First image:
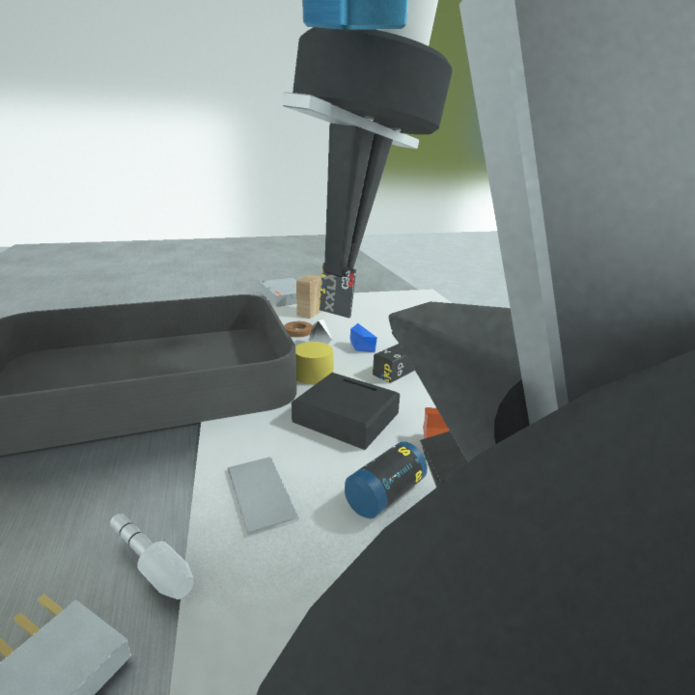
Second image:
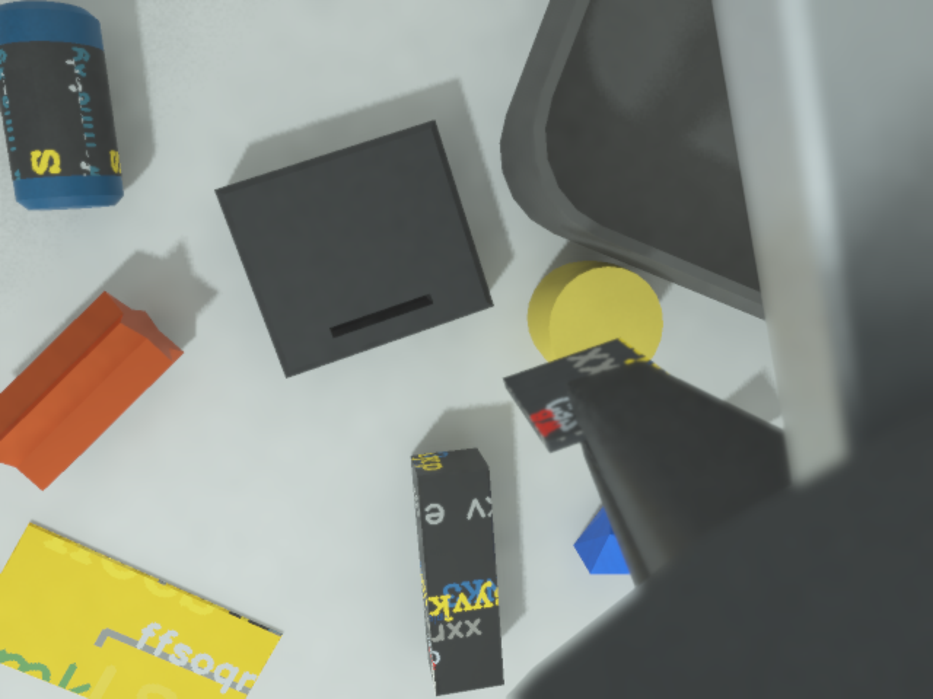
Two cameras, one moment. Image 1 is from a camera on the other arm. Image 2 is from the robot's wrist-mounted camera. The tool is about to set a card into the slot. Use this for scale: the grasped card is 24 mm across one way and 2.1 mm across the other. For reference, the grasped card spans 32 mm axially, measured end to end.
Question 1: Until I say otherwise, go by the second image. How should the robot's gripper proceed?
Swing the card's back end 7 deg up in the image, pivoting on its leading end. Shift the card 32.1 mm left and 5.1 mm up in the image. Then guide it straight in.
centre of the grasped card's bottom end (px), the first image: [334, 313]
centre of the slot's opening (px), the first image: [359, 384]
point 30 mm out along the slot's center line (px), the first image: [361, 342]
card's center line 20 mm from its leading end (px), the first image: [337, 284]
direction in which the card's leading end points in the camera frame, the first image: [-0.11, 0.93, 0.34]
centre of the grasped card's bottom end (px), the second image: [562, 362]
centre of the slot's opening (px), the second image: [381, 315]
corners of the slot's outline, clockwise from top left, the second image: [329, 327], [430, 293], [433, 303], [333, 338]
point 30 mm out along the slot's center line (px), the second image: [391, 334]
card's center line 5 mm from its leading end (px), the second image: [570, 369]
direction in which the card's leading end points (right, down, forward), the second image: [-0.17, -0.27, 0.95]
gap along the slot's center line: 37.9 mm
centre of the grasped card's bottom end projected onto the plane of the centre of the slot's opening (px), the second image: [517, 334]
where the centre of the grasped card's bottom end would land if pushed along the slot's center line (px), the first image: [333, 364]
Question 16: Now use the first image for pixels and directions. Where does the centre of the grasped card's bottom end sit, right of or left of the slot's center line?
left
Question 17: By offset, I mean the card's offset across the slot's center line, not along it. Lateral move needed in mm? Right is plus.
17.7 mm
